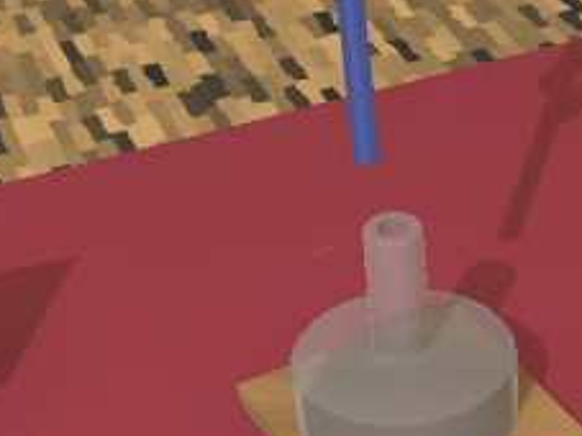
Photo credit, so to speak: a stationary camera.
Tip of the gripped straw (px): [366, 161]
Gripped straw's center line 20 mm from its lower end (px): [357, 67]
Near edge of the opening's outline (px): [393, 236]
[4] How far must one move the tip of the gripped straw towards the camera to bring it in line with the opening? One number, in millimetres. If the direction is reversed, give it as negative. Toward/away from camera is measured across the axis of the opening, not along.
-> -8.4
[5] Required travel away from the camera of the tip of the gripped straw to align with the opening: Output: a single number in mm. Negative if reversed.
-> 8.4
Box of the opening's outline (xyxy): [376, 218, 408, 236]
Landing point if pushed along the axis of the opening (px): [374, 249]
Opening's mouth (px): [392, 227]
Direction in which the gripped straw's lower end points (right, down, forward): [0.10, 0.96, 0.24]
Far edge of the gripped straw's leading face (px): [366, 158]
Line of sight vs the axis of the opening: 57 degrees
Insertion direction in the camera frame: [0.08, 0.83, 0.56]
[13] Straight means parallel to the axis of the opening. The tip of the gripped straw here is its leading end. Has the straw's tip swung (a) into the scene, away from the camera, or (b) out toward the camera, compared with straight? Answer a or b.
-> b
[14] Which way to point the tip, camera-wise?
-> Away from the camera.
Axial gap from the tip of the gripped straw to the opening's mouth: 22.6 mm
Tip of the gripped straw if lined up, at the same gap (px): [385, 139]
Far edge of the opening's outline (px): [391, 218]
